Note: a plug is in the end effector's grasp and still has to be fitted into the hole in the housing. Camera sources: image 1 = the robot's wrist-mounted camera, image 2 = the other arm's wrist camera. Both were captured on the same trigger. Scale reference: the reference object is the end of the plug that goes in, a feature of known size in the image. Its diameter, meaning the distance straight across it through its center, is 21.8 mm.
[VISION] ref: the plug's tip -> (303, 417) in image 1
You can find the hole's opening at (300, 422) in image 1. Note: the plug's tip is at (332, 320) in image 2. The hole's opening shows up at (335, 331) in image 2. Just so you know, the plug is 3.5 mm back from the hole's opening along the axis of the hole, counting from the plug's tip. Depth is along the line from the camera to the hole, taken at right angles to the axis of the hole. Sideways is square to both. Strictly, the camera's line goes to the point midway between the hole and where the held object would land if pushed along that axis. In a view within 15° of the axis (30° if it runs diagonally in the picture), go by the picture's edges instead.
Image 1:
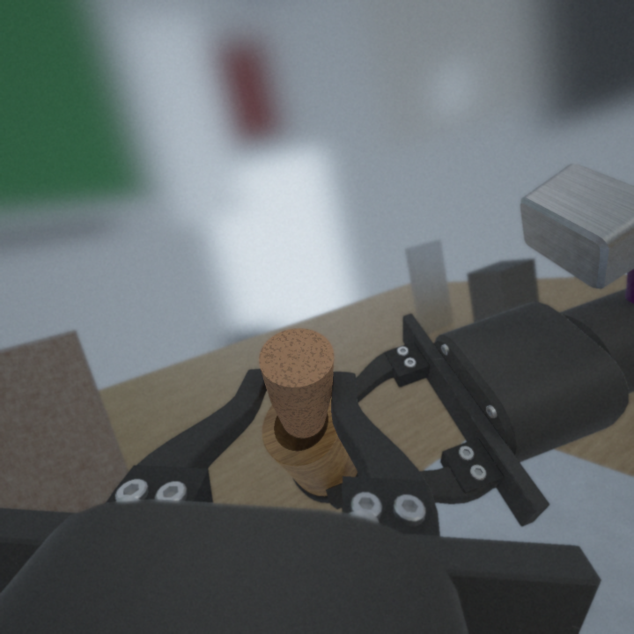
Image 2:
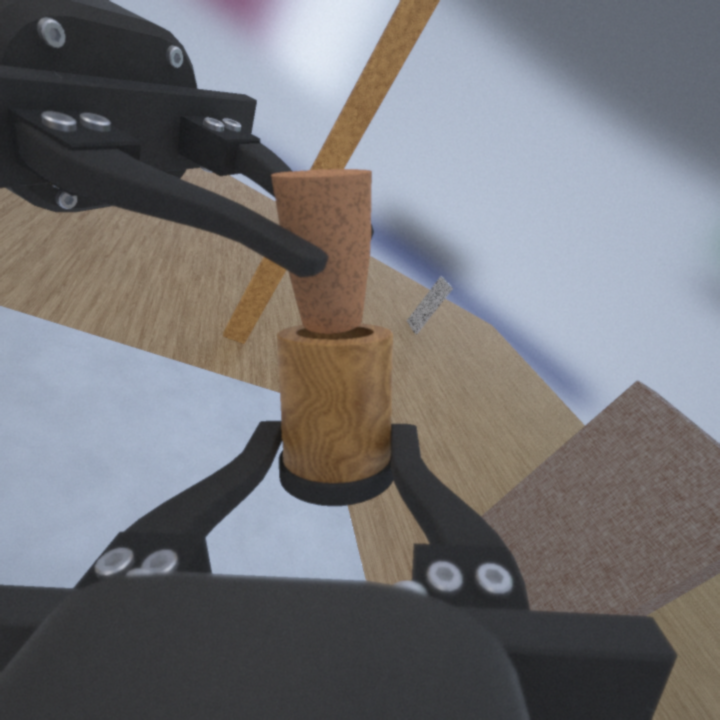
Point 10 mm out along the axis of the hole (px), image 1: (292, 410)

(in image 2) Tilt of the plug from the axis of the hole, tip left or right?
Right
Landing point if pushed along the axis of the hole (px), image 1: (306, 421)
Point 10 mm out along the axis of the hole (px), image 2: (334, 296)
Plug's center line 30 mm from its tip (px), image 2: (324, 205)

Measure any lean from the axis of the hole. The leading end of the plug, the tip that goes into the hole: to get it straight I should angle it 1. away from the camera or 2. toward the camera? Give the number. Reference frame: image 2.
2

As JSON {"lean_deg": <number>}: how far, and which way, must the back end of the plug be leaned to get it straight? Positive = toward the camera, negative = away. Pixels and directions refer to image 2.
{"lean_deg": -14}
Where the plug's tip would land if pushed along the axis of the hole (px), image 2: (332, 333)
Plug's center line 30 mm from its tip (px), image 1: (298, 369)

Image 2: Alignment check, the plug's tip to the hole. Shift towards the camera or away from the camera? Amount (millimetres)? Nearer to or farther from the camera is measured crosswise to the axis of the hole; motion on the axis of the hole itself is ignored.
Away, 2 mm

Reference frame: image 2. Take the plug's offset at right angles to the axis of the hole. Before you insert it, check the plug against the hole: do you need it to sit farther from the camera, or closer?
Farther
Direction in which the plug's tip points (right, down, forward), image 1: [0.03, 0.71, 0.70]

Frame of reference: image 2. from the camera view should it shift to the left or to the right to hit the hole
to the right

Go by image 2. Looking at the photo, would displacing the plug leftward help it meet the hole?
No
